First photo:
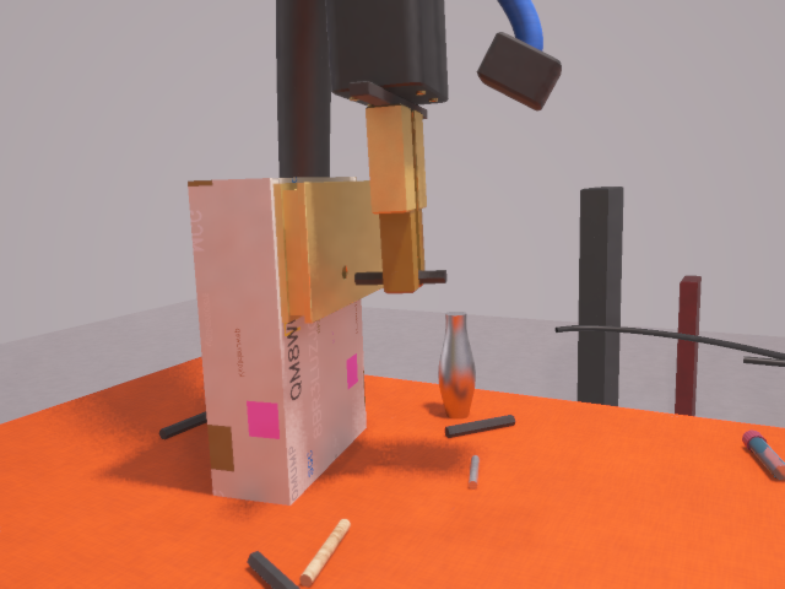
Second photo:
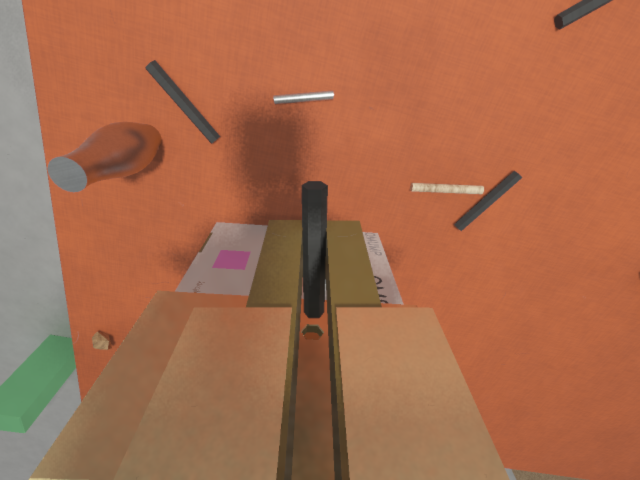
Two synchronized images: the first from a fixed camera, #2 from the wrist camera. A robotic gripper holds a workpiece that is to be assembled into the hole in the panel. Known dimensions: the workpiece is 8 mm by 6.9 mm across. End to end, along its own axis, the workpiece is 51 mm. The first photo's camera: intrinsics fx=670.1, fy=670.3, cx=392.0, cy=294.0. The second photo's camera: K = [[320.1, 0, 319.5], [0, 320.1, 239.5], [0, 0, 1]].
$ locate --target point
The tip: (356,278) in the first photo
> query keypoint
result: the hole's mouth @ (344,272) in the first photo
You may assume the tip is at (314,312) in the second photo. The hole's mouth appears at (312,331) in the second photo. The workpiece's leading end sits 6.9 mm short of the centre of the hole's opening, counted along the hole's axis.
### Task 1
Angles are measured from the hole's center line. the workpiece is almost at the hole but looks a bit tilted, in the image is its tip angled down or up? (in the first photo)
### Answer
its tip is angled down.
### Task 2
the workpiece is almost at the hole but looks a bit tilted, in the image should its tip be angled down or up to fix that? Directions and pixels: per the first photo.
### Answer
its tip should be angled up.
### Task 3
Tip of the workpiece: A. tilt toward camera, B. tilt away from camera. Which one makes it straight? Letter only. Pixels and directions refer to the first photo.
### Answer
B
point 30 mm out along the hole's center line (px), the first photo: (394,273)
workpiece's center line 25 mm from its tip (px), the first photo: (399,277)
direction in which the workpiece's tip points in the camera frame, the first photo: [-0.97, 0.02, 0.25]
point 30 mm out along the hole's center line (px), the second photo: (318,267)
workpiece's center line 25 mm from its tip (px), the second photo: (314,258)
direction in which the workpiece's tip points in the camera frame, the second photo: [-0.01, 0.86, 0.51]
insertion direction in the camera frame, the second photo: [-0.08, 0.87, 0.49]
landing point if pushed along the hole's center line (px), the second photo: (312,325)
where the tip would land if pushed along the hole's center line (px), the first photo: (345,278)
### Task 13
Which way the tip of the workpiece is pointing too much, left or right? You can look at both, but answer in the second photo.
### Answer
It points too much to the right.
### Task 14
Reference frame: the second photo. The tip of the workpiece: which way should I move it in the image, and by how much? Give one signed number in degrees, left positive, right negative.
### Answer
4°
